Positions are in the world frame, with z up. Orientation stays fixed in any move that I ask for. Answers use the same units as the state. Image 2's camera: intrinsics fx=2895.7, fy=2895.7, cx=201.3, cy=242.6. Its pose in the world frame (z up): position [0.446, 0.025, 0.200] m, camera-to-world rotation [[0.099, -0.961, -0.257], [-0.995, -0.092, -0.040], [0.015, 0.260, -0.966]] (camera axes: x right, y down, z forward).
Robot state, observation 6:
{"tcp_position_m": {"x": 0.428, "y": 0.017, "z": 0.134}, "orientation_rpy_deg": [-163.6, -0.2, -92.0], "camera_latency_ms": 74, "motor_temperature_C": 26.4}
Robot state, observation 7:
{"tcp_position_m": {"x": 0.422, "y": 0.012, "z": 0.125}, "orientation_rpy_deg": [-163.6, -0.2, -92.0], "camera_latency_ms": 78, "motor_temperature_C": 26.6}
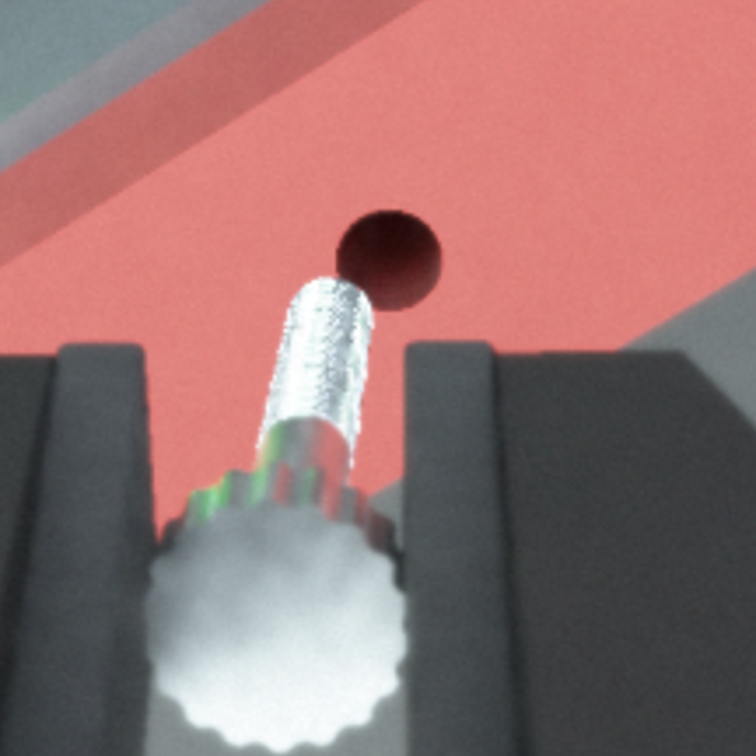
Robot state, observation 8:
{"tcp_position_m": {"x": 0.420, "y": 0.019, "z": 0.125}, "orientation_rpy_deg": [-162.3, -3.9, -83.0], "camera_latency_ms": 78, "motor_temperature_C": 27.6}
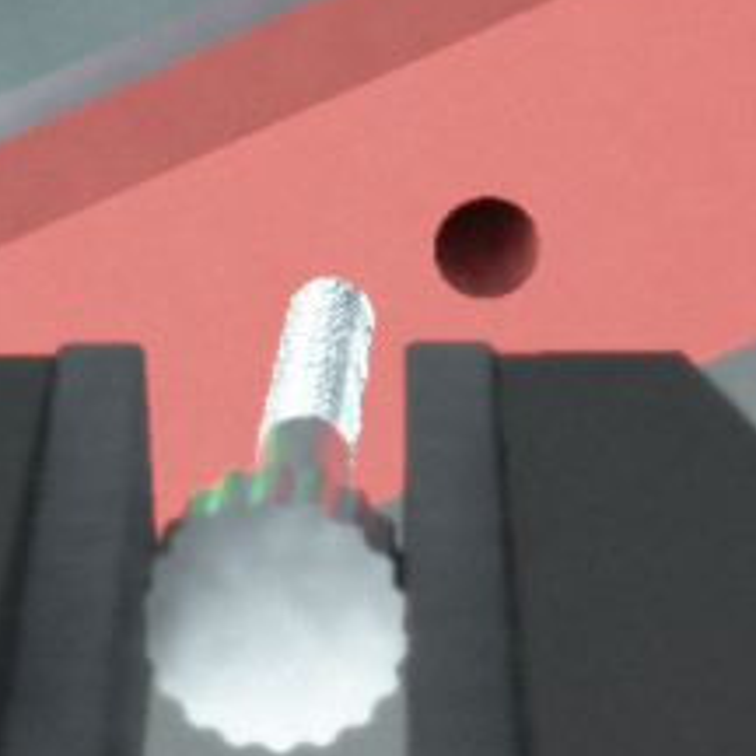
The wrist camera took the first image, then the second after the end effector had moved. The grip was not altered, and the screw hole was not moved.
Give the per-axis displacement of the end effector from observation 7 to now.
{"x": -0.002, "y": 0.007, "z": 0.000}
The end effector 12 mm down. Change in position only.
{"x": 0.000, "y": 0.000, "z": -0.012}
